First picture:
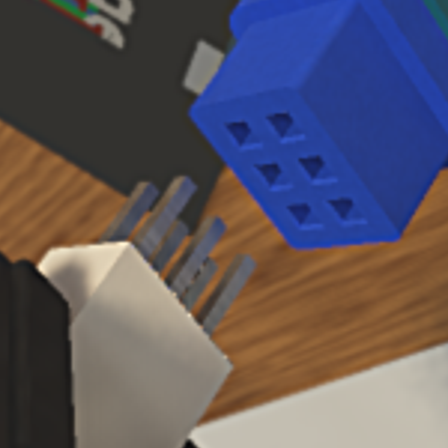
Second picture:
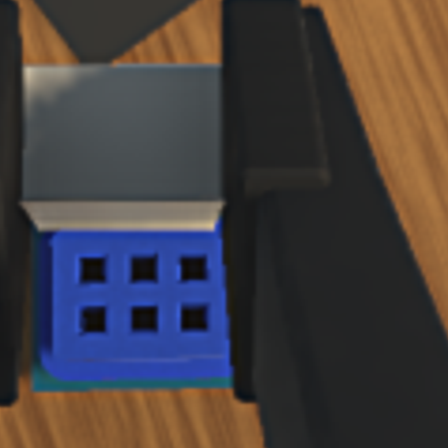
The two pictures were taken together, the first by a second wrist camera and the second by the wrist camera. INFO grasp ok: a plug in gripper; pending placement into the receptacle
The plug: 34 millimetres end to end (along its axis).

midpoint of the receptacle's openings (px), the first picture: [293, 174]
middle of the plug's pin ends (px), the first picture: [198, 223]
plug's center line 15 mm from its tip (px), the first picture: [116, 343]
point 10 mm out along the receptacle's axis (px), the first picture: [239, 256]
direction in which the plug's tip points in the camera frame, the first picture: [0.53, -0.75, 0.38]
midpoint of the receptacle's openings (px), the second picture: [142, 293]
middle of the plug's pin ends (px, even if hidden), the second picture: [128, 183]
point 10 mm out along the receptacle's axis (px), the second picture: [141, 287]
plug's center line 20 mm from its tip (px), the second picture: [124, 156]
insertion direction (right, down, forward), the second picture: [-0.01, 0.15, 0.99]
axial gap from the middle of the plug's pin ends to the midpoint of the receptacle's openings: 3.6 mm
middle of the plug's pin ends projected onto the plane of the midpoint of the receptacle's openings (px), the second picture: [128, 188]
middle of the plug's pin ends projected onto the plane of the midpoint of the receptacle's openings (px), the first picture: [216, 196]
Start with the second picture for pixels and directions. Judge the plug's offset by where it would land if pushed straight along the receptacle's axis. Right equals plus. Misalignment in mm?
-1.4 mm
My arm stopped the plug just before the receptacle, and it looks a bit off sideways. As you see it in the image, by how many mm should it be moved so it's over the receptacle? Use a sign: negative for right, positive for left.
-1.4 mm
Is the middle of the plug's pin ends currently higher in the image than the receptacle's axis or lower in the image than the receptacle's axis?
higher
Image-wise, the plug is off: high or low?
High
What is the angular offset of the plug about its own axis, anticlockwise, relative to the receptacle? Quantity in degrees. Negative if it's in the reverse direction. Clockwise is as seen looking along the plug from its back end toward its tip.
-1
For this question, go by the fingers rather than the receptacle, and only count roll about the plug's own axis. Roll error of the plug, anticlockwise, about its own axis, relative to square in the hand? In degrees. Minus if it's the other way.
-1
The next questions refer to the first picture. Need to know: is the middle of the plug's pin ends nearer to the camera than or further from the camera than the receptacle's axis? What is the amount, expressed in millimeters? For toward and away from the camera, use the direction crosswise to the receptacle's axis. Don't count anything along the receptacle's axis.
9.8 mm further
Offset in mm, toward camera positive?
-9.8 mm
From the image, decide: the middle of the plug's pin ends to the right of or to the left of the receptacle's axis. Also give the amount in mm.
4.7 mm left
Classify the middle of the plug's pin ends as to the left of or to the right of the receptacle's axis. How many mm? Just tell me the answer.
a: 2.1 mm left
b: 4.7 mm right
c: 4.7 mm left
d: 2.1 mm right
c
